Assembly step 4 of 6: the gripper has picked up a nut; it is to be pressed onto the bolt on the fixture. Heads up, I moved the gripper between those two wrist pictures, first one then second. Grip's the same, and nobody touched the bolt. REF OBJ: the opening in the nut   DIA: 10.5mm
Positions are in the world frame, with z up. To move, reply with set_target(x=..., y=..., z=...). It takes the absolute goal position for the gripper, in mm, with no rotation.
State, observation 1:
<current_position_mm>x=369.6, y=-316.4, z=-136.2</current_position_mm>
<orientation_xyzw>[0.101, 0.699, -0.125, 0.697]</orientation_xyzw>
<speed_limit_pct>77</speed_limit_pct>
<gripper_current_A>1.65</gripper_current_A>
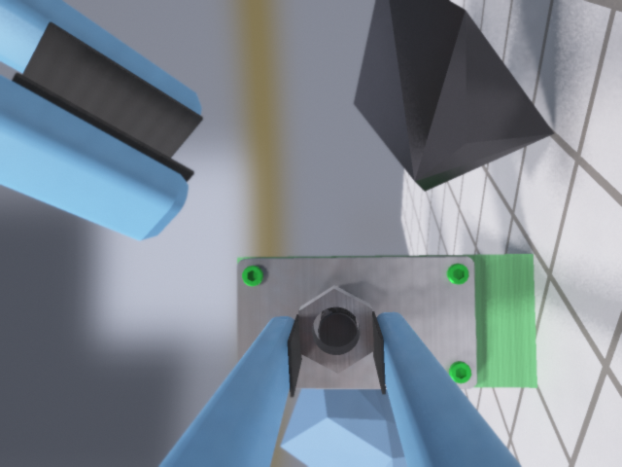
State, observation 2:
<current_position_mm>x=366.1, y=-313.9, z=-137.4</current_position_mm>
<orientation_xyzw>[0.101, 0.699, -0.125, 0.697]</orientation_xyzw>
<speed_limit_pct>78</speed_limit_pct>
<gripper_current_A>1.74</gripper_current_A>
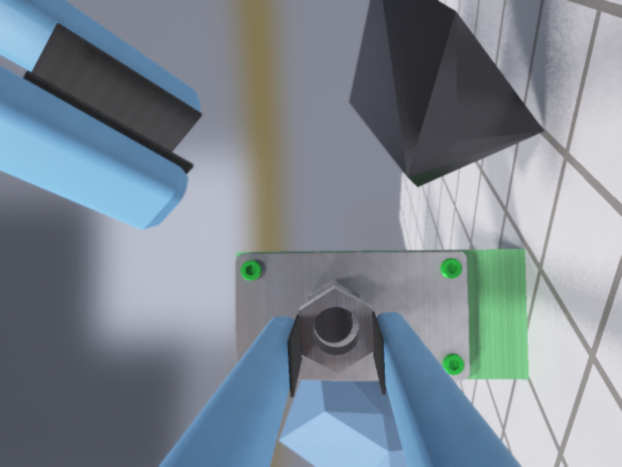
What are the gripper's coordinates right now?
x=366.1, y=-313.9, z=-137.4
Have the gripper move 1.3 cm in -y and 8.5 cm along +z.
set_target(x=366.1, y=-326.9, z=-52.4)
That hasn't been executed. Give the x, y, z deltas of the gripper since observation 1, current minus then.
x=-3.5, y=2.5, z=-1.2
